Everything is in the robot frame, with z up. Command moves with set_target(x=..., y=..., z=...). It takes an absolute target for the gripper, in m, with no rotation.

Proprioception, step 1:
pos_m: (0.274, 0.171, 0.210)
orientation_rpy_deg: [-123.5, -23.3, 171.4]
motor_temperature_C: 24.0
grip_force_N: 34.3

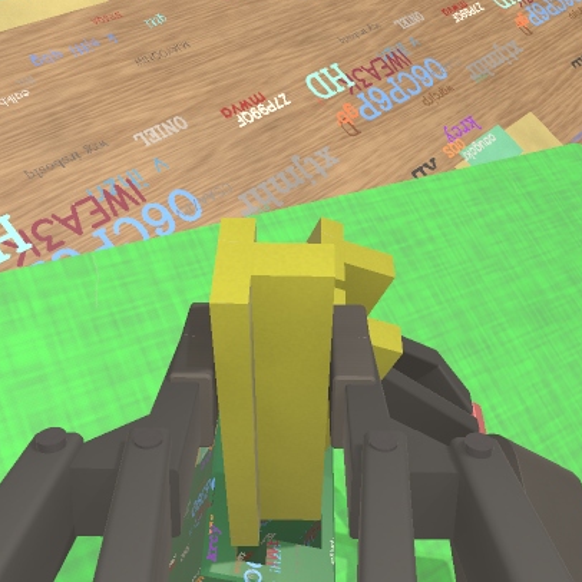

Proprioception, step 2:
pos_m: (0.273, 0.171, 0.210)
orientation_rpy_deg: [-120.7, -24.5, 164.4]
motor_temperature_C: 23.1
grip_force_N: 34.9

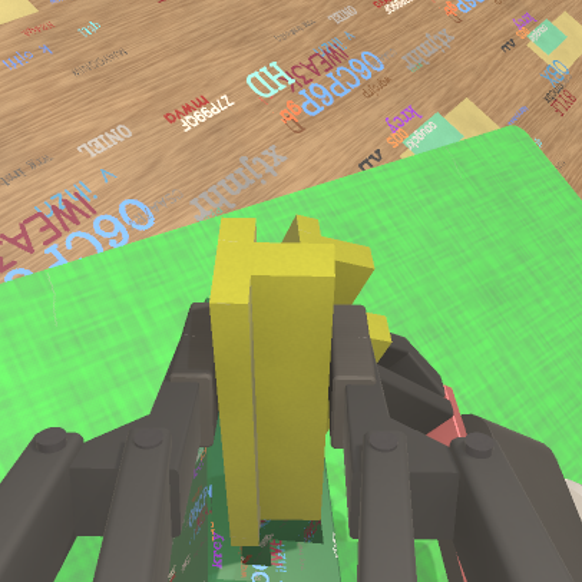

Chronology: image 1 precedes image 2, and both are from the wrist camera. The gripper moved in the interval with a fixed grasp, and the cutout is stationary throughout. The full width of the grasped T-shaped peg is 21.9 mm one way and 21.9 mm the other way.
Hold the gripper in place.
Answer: set_target(x=0.273, y=0.171, z=0.210)

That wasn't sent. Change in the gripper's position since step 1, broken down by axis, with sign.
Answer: (-0.001, 0.000, 0.000)
